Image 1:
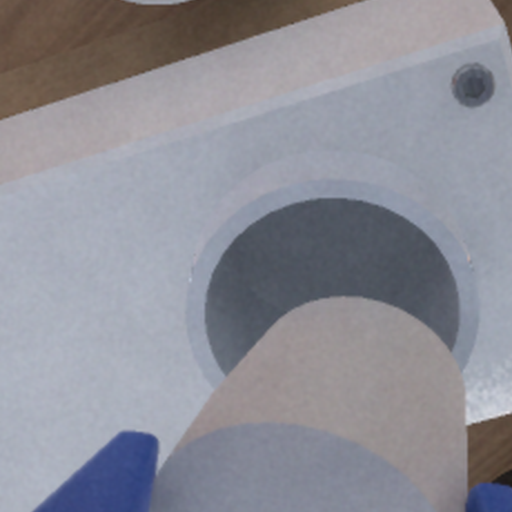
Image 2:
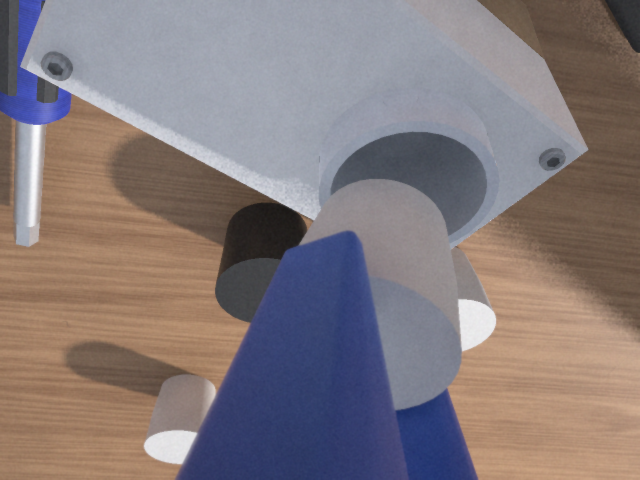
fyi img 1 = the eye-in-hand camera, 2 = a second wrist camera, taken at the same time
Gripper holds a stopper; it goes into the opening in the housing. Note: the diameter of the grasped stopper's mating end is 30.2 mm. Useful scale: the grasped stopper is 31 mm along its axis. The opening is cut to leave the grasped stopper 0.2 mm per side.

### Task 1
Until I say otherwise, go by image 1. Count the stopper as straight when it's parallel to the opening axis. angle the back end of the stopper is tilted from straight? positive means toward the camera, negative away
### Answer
-3°
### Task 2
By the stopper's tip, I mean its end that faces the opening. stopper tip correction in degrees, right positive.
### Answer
-14
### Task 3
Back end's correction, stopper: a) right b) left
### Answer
a
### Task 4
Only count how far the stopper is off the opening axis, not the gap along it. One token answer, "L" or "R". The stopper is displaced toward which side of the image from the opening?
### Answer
R
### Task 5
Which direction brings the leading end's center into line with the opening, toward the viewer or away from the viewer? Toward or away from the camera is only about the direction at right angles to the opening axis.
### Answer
toward
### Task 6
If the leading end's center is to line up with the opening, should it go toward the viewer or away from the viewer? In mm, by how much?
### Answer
toward, 8 mm
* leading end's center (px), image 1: (356, 393)
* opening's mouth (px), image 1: (331, 317)
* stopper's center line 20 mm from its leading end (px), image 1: (319, 493)
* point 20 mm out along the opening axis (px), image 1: (335, 400)
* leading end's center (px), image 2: (381, 234)
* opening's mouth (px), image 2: (407, 195)
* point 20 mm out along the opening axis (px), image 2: (418, 274)
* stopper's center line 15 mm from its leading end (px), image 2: (371, 284)
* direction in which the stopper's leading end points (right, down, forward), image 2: [0.18, -0.62, 0.77]
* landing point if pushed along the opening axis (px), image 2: (379, 220)
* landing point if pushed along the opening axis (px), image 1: (355, 377)
